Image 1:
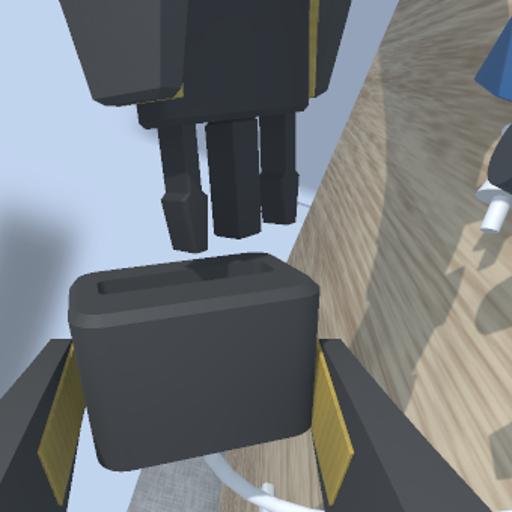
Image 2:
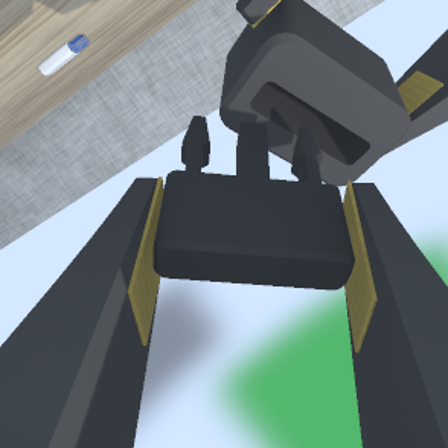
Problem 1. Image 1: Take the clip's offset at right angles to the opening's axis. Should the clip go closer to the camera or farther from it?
Closer
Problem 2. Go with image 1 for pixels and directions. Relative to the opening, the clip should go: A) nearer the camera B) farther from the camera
A
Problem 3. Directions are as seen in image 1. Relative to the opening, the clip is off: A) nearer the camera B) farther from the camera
B
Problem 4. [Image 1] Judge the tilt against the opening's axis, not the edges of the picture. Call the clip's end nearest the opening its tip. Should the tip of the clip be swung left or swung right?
It should be swung left.
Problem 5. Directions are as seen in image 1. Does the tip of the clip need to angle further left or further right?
Further left
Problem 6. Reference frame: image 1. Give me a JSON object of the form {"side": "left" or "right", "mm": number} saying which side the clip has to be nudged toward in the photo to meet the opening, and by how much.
{"side": "left", "mm": 10.9}
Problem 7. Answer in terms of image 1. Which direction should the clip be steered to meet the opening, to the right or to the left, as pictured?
It should be steered to the left.
